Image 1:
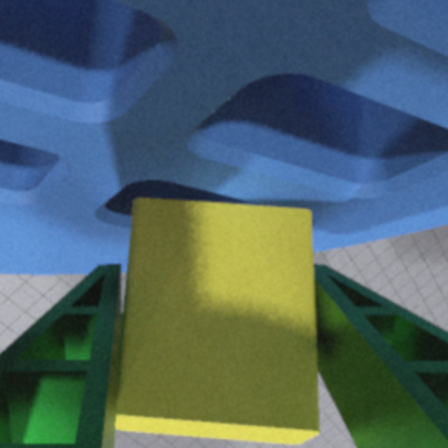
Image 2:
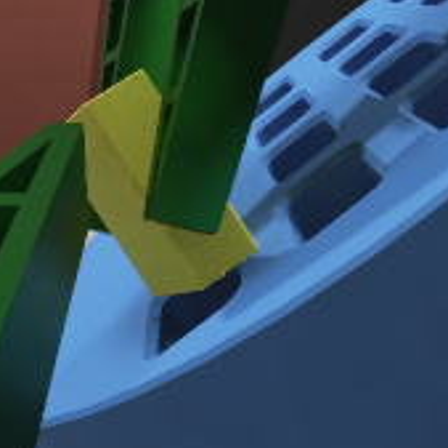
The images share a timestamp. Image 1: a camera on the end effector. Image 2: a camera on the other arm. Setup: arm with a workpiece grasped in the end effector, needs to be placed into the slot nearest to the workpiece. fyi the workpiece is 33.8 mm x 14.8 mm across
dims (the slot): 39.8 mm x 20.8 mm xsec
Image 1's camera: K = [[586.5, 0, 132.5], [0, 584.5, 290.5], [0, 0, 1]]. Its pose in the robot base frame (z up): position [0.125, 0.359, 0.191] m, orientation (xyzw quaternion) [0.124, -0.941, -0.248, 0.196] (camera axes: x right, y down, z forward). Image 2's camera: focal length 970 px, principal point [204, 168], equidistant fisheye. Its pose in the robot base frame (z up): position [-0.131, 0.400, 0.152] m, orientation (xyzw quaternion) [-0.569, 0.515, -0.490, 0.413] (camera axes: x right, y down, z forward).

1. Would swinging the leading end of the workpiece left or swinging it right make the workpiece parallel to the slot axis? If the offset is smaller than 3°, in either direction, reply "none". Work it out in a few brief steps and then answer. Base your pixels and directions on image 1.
Leading end at [217, 221]
30 mm back along its center line: [213, 367]
If it were straight, that would be at [219, 372]
The difference has a component of 6.1 px left
At about 5.51 px/mm, that's 6.1 / 5.51 = 1.1 mm
Its rear end leans asin(1.1 / 30) = 2° that way, so its leading end points right
So: none
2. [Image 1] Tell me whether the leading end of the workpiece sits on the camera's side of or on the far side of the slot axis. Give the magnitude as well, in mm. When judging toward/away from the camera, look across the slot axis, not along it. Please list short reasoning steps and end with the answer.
Image 1: leading end at [217, 221], slot at [205, 220]
Image 2: leading end at [203, 274], slot at [191, 295]
Let g be the gap along the axis, d the offset away from image 1's camera, and s the offset to the right in image 1
s ≈ 2.5 mm
In image 1 it looks 0.4 mm out along the axis: 0.93 g + 0.36 d = 0.4
In image 2 it looks 4.6 mm across the axis (right is positive): -0.92 d + 0.38 s = 4.6
Solving: g = 2.0 mm, d = -4.0 mm
So: camera's side, 4.0 mm
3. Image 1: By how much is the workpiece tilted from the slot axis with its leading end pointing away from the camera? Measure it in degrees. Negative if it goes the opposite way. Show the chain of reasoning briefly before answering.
If it were straight, the workpiece would be seen about 69° from end-on
It's seen about 61° from end-on
Its rear end leans 69 - 61 = 8° towards the camera, so its leading end points away from the camera
So: 8
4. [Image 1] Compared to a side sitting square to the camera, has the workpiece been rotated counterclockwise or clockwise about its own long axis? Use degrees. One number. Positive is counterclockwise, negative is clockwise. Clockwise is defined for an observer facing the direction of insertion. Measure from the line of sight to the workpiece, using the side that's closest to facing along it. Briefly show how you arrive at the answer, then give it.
Across its leading end, its midline runs from [133, 215] to [303, 227]
Square to the camera, that would run from [133, 220] to [305, 222]
So it's rolled about 6° clockwise
So: -6
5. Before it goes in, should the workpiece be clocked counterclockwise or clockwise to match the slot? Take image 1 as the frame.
clockwise
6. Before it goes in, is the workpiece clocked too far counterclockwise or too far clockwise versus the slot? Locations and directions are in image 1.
counterclockwise
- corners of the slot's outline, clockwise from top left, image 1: [97, 217], [143, 180], [314, 222], [251, 249]
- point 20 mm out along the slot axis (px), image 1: [205, 314]
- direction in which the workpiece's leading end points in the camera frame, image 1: [0.08, -0.92, 0.38]
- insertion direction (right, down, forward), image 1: [0.03, -0.97, 0.25]
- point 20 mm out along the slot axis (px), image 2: [130, 222]
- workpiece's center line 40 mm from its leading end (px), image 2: [96, 111]
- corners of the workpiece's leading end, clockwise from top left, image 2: [151, 297], [202, 260], [261, 247], [203, 290]
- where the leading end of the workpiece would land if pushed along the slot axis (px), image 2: [208, 281]
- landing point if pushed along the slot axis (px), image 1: [217, 212]
